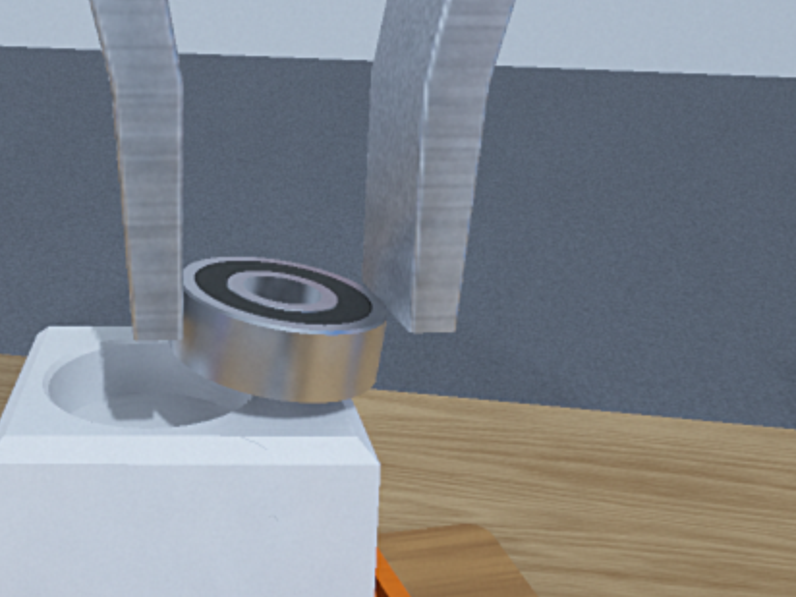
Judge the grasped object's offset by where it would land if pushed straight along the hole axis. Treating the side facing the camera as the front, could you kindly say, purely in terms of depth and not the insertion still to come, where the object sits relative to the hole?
In front of it
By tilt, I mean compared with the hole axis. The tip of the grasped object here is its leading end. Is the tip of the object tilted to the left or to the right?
The tip is tilted to the left.
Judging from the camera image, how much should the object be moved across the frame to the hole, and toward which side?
14.0 mm toward the left
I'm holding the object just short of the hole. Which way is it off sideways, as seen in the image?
Right.
